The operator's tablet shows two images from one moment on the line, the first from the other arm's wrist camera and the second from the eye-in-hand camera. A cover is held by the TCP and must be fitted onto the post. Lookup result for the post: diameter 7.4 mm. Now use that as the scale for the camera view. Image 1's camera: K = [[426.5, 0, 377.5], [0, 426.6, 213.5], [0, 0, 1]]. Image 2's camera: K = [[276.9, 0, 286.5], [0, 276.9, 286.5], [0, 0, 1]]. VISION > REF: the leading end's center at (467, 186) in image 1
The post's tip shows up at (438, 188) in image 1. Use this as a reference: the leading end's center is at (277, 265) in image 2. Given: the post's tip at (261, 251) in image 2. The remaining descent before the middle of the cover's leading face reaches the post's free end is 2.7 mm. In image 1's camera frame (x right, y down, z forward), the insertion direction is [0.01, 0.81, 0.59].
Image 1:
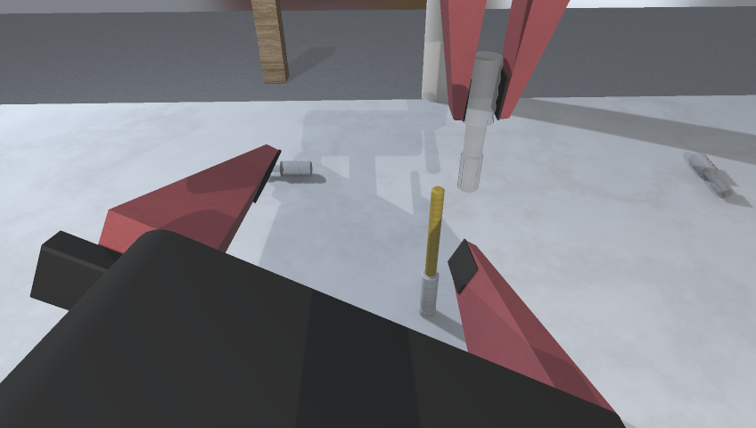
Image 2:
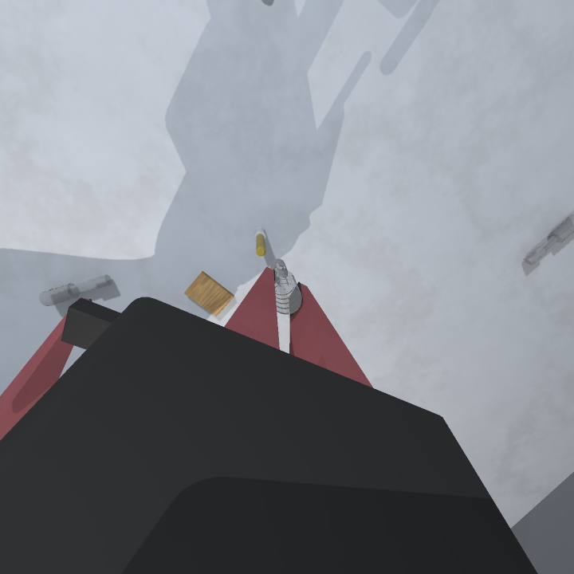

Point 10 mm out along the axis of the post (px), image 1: (439, 173)
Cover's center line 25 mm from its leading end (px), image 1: (473, 145)
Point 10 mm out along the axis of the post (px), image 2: (261, 254)
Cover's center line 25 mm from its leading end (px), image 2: (280, 275)
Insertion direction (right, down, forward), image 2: [-0.10, -0.33, 0.94]
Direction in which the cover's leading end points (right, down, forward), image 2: [-0.10, -0.33, 0.94]
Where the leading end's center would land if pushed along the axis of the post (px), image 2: (277, 265)
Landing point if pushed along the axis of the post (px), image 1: (467, 190)
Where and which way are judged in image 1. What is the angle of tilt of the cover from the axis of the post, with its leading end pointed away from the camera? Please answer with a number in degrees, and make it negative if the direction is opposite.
0
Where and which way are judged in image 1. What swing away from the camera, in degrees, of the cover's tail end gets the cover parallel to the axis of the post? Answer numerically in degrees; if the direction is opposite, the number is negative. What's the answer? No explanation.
0
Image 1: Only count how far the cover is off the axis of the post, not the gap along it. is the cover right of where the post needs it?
yes
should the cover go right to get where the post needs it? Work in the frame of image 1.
no
